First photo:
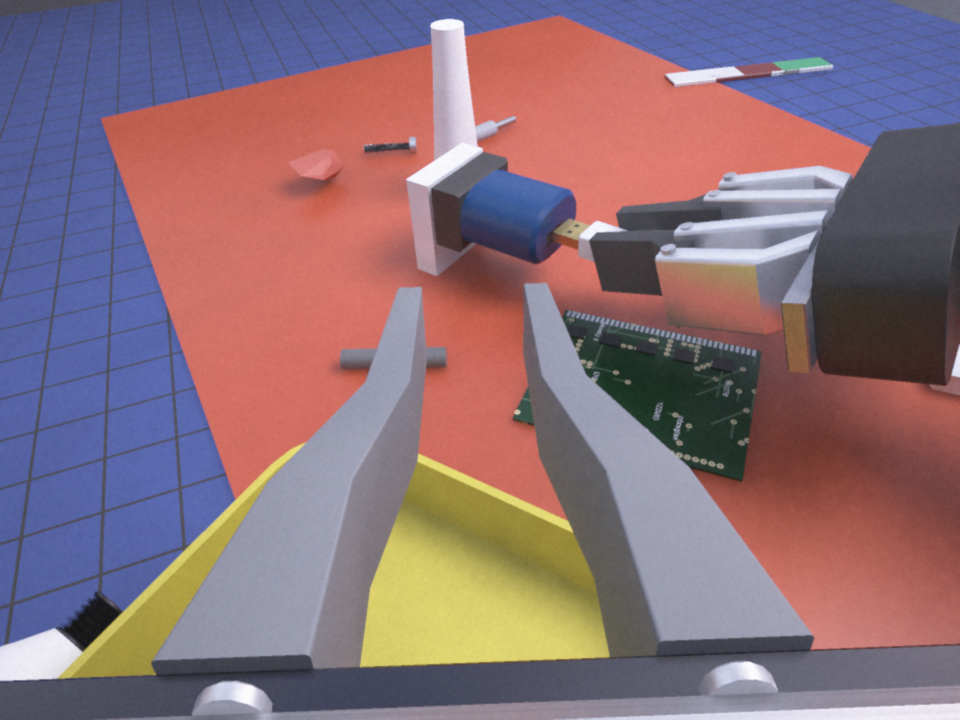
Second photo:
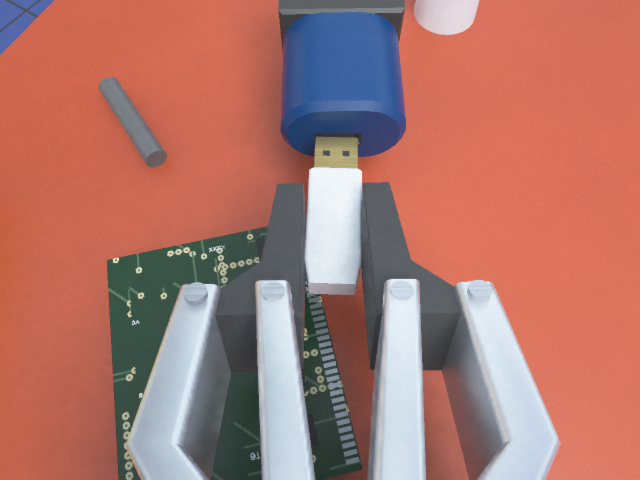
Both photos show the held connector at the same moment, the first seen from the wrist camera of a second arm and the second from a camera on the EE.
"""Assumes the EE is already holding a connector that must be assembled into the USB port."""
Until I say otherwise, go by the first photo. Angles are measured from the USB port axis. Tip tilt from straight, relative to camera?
3° away from the camera.
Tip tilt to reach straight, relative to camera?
3° toward the camera.
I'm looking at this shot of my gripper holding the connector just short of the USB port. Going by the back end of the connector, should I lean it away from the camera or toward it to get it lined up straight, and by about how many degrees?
Away from the camera, 3°
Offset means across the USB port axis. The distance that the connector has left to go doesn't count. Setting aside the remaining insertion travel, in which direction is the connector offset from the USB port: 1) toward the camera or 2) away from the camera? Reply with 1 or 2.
1
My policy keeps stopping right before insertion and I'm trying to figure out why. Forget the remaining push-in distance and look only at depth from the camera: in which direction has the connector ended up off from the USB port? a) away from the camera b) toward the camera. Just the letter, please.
b
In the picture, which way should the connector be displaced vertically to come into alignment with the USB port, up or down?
Down
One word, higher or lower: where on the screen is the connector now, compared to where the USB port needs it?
higher
